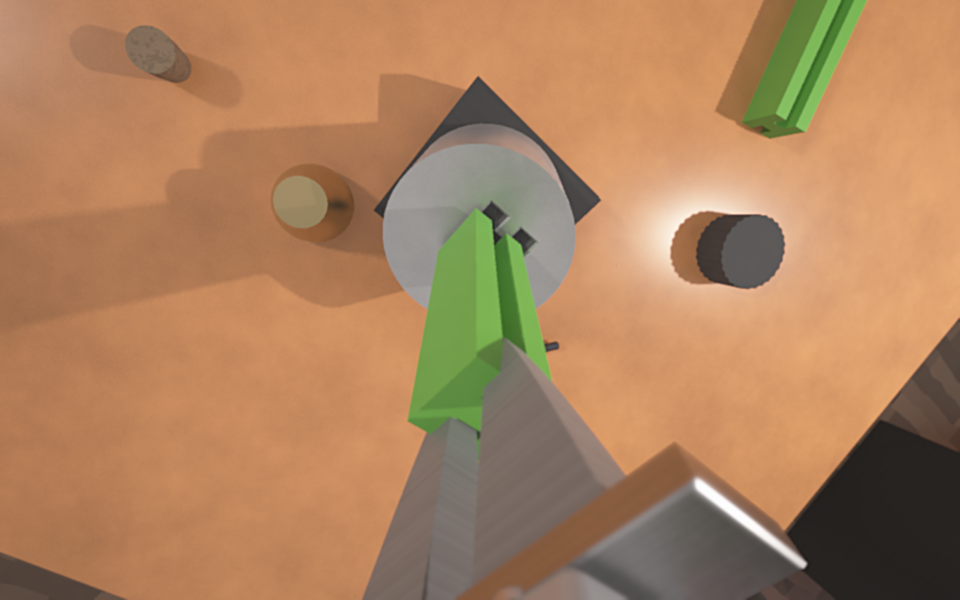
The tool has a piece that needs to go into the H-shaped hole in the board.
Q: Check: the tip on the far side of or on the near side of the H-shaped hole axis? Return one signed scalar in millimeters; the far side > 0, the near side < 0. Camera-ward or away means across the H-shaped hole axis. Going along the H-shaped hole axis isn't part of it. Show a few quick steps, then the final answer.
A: Tip at (479, 248), H-shaped hole at (493, 244)
Gap along the axis ≈ 3.4 mm
Pushed straight in, it lands at (479, 245)
Its miss has a component of 2.7 px to the far side
Scale that way ≈ 1.88 px/mm
Offset = 2.7 / 1.88 = 1.4 mm
Final answer: 1.4
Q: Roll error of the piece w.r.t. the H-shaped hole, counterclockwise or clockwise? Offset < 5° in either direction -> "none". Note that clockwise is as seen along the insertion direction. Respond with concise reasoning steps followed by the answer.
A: Across its tip, its midline runs from (456, 230) to (501, 265)
Matched to the H-shaped hole, that would run from (456, 229) to (500, 265)
So it's rolled about 1° counterclockwise
Final answer: none
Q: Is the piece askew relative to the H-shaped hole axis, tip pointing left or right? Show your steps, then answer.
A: Tip at (479, 248)
50 mm back along its center line: (480, 300)
If it were straight, that would be at (471, 299)
The difference has a component of 9.4 px right
At about 2.58 px/mm, that's 9.4 / 2.58 = 3.6 mm
Its rear end leans asin(3.6 / 50) = 4° that way, so its tip points left
Final answer: Left
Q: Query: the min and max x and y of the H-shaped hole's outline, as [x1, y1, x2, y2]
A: [451, 207, 535, 278]
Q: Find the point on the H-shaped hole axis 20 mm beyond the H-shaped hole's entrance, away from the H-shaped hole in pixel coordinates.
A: (491, 261)
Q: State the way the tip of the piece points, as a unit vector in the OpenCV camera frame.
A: [-0.01, -0.51, 0.86]
